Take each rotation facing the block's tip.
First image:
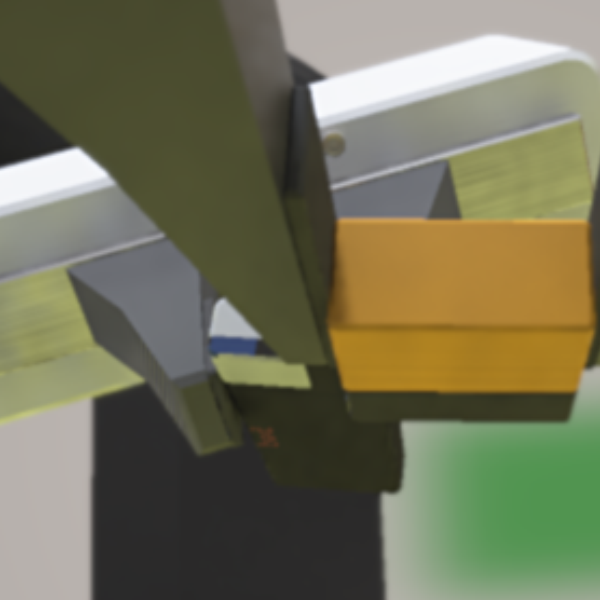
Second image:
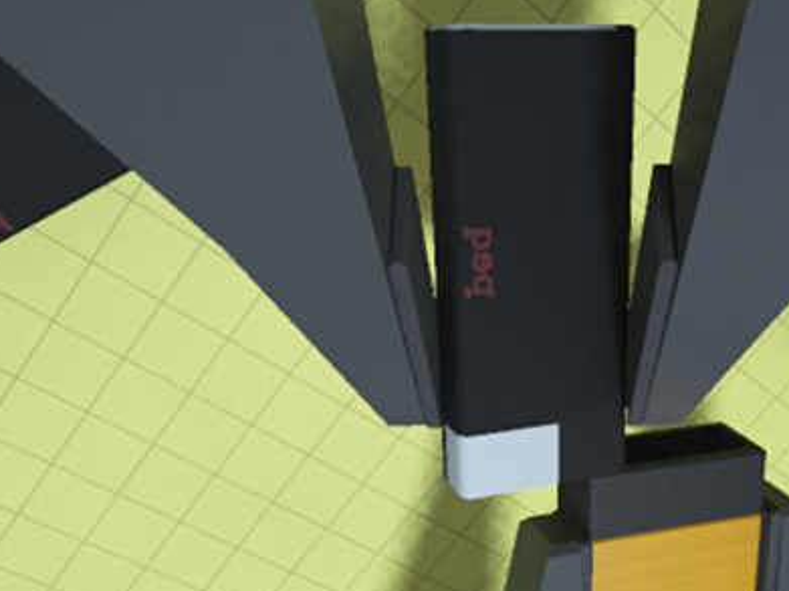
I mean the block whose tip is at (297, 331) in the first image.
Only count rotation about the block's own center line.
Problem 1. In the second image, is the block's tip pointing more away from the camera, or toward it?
Away
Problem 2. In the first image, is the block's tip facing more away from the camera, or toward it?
Toward
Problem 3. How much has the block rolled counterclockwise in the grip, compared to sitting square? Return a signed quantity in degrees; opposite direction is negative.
-23
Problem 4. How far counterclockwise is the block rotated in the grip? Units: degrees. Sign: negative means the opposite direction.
-23
